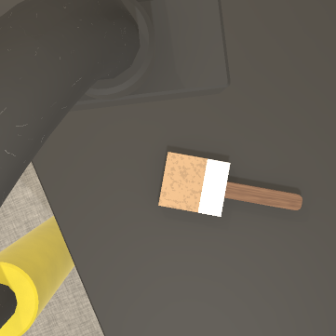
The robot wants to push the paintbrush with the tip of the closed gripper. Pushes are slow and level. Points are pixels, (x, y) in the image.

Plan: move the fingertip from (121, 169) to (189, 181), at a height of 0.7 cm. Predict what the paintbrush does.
It slides along with almost no turn.
